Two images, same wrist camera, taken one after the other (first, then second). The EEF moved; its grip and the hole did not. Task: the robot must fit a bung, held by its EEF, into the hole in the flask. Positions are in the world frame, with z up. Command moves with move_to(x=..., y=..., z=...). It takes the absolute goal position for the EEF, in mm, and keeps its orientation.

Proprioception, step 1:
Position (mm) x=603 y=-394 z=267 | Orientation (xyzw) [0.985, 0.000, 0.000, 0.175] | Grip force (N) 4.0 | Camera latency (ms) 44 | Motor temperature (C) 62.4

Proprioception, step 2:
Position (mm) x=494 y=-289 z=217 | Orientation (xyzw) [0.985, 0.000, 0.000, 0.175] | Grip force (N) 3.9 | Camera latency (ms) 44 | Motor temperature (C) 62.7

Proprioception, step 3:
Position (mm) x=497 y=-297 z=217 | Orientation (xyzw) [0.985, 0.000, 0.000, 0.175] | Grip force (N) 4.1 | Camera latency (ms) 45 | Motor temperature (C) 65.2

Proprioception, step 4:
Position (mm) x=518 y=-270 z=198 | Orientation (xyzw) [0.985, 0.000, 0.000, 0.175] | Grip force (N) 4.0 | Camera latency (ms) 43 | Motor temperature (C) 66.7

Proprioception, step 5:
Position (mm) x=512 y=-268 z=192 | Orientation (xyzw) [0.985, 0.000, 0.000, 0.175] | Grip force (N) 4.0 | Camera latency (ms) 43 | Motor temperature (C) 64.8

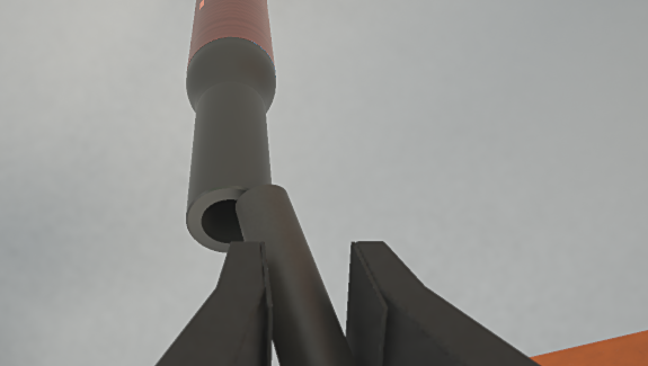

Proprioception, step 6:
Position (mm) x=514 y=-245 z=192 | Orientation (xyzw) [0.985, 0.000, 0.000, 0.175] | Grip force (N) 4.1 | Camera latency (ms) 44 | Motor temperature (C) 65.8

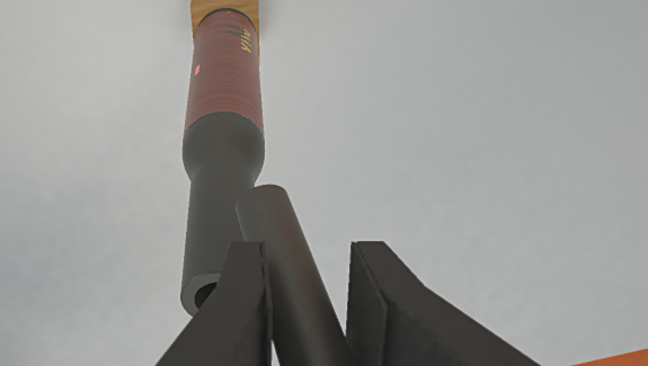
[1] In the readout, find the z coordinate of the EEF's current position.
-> 192

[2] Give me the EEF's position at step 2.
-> x=494 y=-289 z=217

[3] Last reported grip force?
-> 4.1 N

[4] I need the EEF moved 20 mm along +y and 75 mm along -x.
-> move_to(x=439, y=-225, z=192)
